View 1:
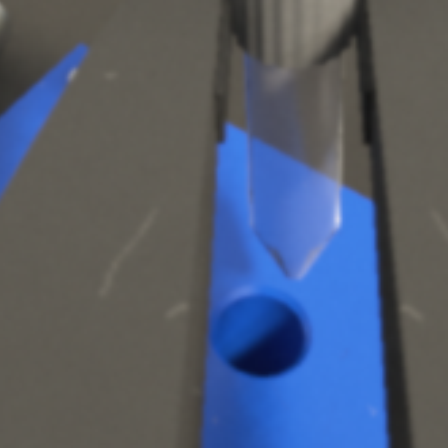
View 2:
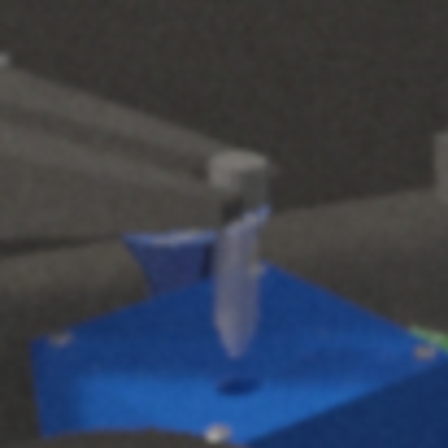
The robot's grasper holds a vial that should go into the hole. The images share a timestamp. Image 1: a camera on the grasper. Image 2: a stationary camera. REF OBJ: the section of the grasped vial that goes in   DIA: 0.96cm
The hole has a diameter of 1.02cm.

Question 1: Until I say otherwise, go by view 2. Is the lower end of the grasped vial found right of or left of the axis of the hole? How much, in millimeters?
0 mm
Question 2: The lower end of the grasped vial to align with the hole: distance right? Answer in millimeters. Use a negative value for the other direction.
0
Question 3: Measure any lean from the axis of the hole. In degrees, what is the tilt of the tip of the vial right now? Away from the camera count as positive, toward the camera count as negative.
-4°
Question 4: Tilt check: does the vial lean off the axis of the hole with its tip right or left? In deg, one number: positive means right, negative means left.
-6
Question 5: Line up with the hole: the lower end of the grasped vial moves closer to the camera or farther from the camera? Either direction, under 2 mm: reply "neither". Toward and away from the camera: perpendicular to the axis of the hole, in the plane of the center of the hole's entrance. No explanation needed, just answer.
farther
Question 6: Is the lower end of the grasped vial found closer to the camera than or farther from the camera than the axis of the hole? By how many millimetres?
closer, 3 mm
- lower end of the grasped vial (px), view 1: (294, 271)
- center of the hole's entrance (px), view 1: (260, 330)
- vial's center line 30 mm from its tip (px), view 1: (294, 61)
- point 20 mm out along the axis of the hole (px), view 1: (278, 215)
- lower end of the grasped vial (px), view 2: (236, 355)
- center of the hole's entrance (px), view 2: (239, 385)
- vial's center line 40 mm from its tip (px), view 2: (238, 179)
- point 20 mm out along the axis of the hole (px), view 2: (231, 302)
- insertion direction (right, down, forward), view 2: [0.08, 0.90, 0.43]
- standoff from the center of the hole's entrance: 9 mm
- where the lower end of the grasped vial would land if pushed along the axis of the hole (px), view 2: (240, 391)
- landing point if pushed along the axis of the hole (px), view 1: (285, 319)
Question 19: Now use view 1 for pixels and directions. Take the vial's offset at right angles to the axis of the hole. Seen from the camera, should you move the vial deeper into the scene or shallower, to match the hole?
Shallower
